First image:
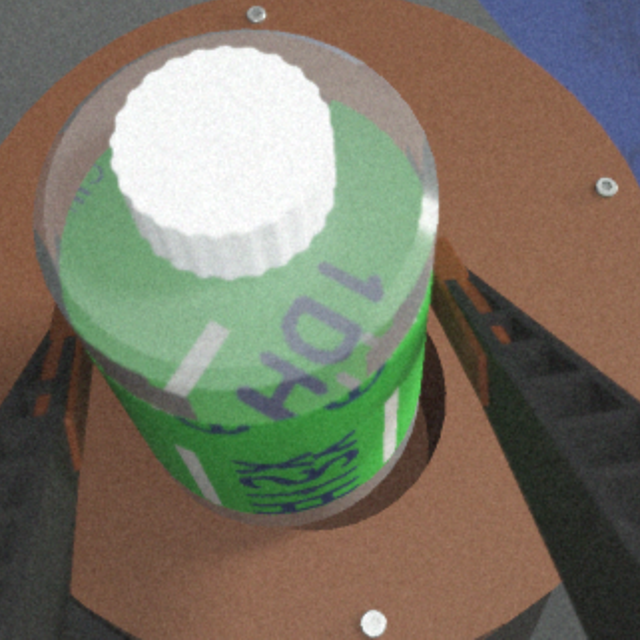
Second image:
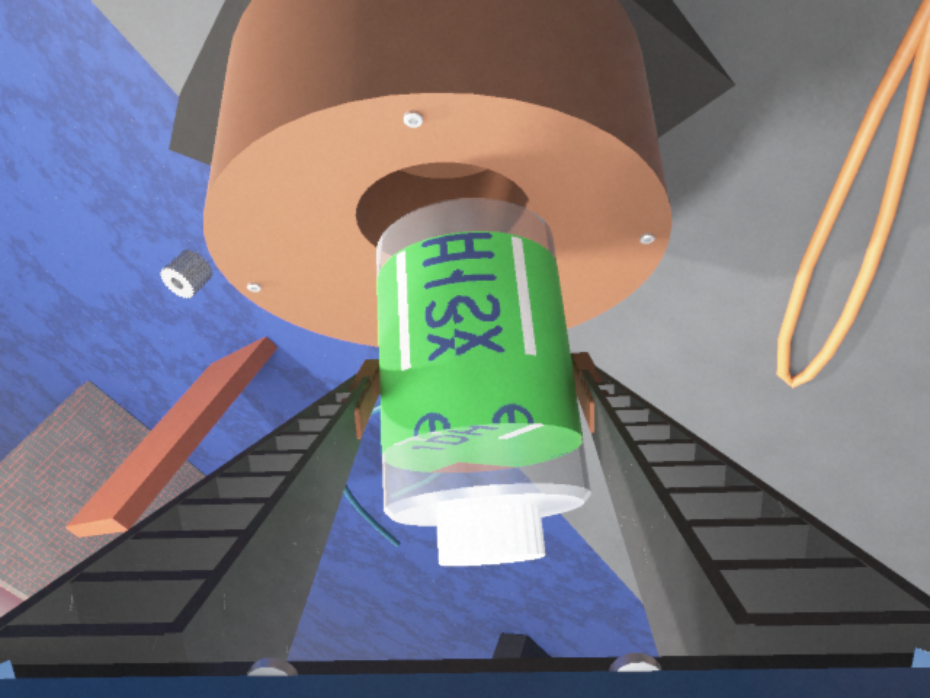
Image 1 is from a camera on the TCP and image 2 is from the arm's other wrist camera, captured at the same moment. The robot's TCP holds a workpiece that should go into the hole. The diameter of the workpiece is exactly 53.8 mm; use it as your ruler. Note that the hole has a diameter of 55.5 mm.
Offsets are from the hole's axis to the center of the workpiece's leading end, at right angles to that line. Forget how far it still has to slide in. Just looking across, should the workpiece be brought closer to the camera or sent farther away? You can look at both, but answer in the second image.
farther away

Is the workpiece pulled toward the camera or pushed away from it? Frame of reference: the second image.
pulled

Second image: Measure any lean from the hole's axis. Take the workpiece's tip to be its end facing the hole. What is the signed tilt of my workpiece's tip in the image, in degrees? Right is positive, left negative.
-3°

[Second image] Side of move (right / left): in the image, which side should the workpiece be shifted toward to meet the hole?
Left
